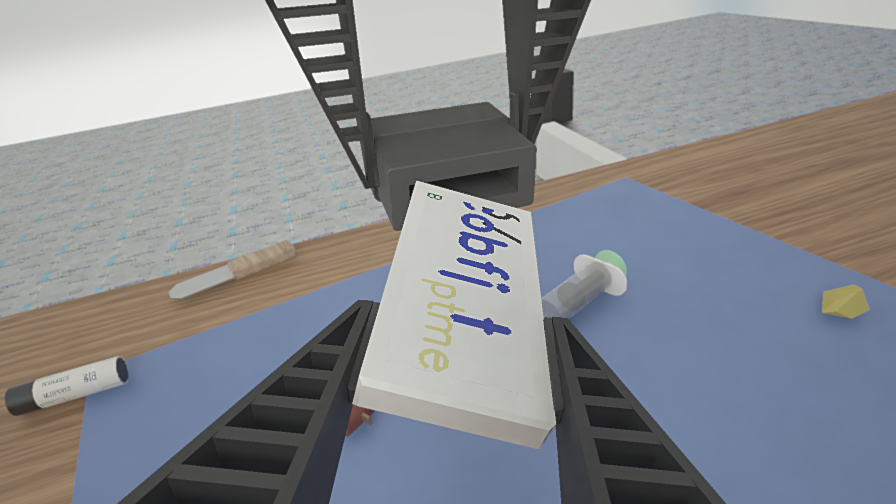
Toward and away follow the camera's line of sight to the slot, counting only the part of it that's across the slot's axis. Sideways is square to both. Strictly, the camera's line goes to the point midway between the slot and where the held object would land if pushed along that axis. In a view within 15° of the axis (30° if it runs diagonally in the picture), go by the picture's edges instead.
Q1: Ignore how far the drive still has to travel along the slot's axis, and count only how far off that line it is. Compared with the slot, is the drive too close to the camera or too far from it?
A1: Too close
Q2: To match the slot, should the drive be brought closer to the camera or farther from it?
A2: Farther
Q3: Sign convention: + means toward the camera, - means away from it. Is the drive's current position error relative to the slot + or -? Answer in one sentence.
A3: The error is +.
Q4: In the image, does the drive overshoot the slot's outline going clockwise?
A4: Yes.
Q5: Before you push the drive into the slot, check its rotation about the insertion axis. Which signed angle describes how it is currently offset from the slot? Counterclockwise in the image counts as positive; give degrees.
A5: -17°
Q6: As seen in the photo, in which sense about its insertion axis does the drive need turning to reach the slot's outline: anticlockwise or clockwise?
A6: anticlockwise
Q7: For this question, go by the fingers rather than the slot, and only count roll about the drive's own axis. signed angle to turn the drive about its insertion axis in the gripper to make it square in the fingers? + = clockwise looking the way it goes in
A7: -12°
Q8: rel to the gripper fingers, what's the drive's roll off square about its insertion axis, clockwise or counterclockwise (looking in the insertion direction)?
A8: clockwise
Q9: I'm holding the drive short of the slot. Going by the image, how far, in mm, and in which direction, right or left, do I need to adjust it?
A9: 1.7 mm, right
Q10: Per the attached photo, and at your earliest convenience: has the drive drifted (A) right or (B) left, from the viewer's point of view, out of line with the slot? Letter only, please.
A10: B
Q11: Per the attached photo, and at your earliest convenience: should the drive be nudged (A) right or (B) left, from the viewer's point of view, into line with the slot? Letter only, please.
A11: A
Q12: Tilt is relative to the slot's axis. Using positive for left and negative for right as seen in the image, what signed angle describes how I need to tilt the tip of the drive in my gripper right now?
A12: 18°
